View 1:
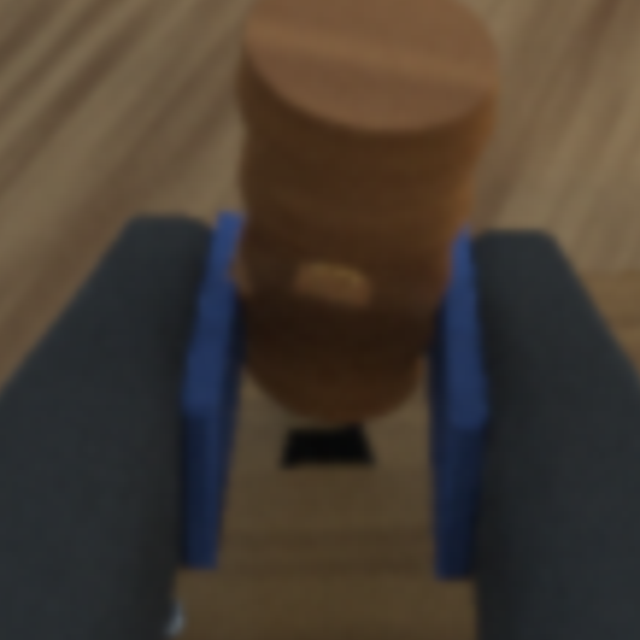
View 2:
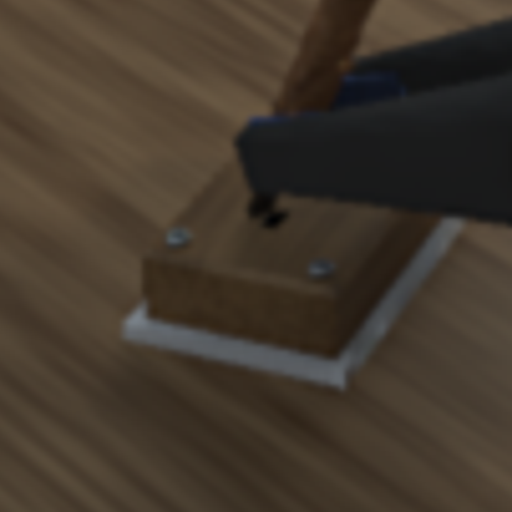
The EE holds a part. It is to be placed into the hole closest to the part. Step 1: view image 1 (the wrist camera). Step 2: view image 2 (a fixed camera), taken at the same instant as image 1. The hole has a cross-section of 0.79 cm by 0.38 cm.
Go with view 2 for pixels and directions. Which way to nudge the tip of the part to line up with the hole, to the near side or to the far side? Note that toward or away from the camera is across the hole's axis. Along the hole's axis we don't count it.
near side
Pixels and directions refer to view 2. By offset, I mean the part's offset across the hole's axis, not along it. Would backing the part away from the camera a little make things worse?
Yes
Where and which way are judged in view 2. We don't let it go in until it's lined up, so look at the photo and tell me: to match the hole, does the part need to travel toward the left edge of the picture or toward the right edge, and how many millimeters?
Toward the right edge, 3.4 mm
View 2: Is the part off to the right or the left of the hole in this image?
The left
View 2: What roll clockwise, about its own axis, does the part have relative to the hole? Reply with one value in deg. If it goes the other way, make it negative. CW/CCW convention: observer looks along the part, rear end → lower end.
+15
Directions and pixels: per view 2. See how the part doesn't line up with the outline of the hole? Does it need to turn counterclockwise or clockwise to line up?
counterclockwise
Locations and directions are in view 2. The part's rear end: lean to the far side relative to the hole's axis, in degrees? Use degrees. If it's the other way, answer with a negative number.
-10
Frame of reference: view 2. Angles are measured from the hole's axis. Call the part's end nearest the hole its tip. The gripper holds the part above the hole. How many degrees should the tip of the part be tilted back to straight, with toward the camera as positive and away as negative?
+10°
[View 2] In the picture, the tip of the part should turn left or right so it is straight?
right
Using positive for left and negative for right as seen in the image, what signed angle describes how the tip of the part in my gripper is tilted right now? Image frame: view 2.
19°
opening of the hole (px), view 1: (327, 447)
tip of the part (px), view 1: (326, 405)
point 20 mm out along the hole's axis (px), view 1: (333, 291)
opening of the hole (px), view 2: (275, 218)
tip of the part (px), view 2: (258, 211)
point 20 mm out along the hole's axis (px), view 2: (272, 134)
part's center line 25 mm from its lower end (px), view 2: (296, 121)
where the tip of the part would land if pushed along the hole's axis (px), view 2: (258, 215)
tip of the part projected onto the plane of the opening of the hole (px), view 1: (325, 412)
